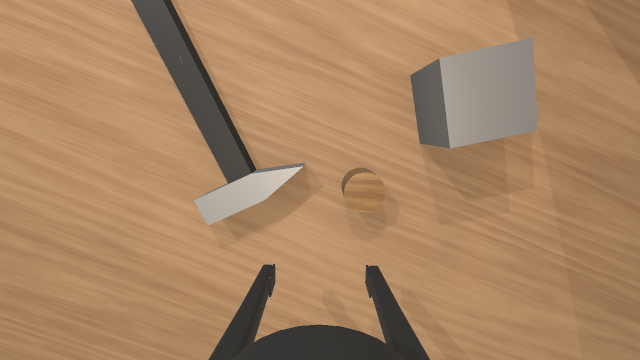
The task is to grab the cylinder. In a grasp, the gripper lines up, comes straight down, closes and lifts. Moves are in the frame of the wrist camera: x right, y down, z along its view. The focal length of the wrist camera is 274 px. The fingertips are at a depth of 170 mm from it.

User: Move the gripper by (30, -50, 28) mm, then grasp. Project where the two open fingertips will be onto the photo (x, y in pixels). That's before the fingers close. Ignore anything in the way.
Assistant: (323, 190) and (400, 191)

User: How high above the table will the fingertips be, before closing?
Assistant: 15 mm

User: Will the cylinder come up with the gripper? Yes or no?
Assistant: Yes
